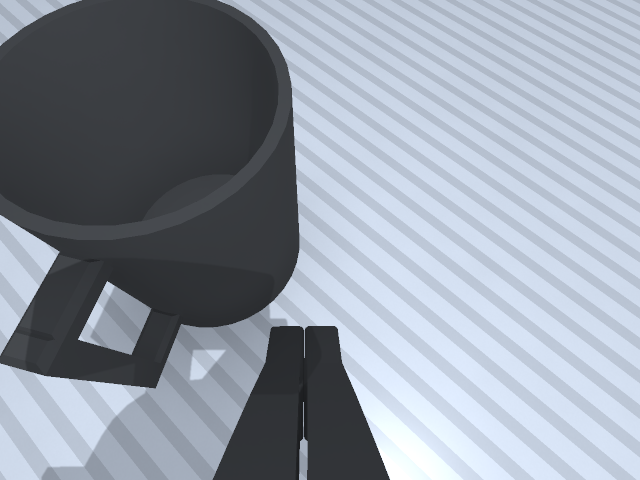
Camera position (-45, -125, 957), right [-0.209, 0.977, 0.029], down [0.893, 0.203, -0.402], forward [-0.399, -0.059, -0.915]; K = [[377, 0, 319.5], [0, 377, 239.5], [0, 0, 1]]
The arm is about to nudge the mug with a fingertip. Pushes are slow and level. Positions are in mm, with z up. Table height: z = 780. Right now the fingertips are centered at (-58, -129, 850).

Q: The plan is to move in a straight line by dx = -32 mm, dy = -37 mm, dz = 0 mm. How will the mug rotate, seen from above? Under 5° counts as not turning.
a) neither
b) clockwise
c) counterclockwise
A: a

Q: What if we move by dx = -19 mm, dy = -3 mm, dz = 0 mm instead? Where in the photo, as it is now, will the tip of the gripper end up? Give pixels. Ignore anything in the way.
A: (309, 285)

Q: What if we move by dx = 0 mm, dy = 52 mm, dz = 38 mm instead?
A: (594, 389)

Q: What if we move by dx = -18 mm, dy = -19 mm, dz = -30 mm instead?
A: (264, 302)

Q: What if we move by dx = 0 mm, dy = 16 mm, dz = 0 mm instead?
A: (361, 364)

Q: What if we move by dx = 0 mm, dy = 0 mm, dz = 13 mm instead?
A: (303, 344)

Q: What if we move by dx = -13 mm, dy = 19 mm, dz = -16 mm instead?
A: (372, 330)

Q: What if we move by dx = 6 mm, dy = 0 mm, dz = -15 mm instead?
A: (300, 379)

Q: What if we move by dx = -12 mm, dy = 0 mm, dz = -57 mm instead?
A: (312, 340)
